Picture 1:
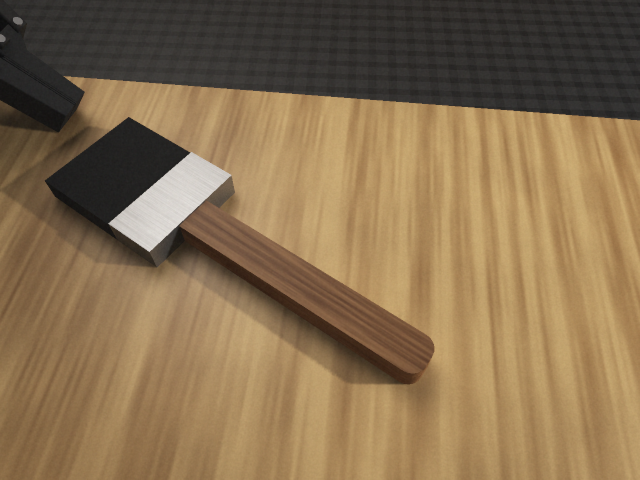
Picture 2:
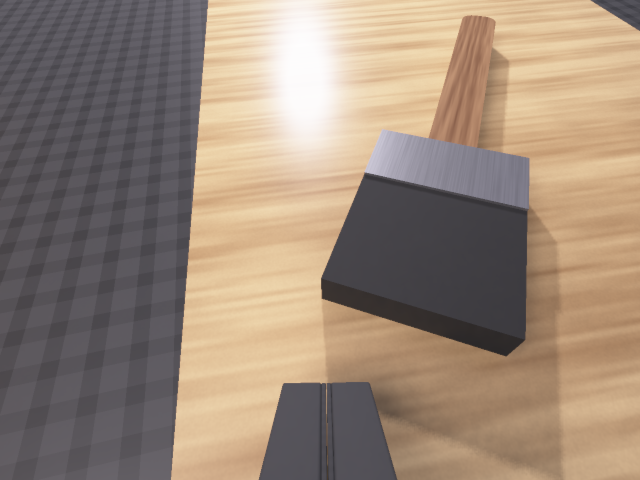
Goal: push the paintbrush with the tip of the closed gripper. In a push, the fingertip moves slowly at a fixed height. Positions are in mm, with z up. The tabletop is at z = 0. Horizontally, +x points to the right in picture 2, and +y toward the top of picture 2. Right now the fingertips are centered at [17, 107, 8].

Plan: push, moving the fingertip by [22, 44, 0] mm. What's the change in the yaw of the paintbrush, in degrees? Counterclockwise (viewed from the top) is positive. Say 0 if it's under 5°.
0

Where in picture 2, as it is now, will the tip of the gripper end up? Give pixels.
[396, 259]

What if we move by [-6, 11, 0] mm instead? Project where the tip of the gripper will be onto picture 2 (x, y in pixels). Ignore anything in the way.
[300, 370]

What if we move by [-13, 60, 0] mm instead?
[284, 220]
